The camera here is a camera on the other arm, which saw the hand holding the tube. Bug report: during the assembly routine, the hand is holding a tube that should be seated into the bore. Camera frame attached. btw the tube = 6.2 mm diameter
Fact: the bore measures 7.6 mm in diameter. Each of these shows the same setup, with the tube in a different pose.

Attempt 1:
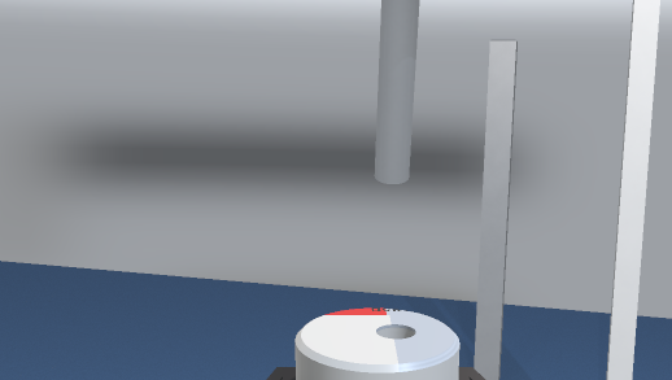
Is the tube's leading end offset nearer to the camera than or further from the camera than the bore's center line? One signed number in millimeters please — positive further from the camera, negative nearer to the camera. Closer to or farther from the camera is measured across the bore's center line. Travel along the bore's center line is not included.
-1.5
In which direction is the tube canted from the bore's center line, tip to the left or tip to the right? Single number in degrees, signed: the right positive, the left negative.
-2
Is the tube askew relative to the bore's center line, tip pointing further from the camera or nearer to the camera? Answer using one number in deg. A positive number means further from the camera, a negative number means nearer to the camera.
15
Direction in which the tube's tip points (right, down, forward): [-0.01, 0.87, 0.50]

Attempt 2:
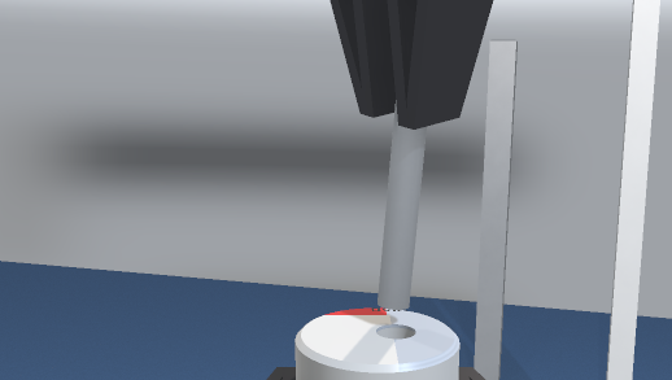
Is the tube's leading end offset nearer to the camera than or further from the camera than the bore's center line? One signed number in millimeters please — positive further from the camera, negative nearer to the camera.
4.4
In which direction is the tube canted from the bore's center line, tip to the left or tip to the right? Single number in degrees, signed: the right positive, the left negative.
-4
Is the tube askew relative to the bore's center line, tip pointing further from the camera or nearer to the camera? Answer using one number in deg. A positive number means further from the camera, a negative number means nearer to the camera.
-3
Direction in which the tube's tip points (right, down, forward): [-0.08, 0.98, 0.21]
